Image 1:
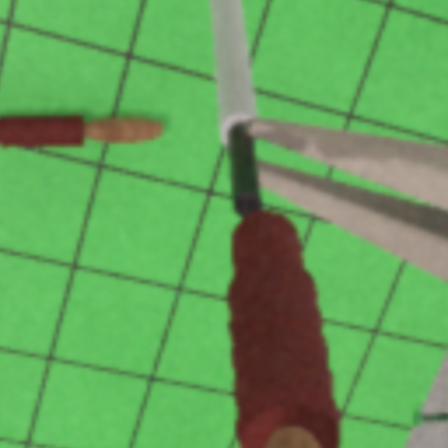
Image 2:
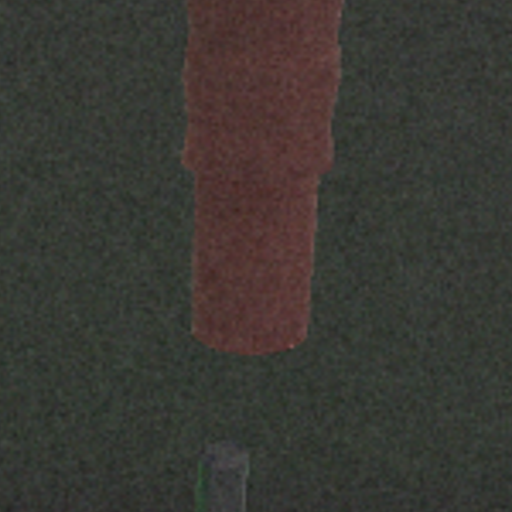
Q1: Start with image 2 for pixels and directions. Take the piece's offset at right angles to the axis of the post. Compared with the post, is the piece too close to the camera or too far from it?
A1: Too close

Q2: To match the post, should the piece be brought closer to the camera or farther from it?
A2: Farther

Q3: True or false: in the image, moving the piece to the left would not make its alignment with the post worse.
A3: True

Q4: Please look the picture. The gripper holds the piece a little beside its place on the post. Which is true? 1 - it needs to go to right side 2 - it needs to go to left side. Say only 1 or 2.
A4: 2
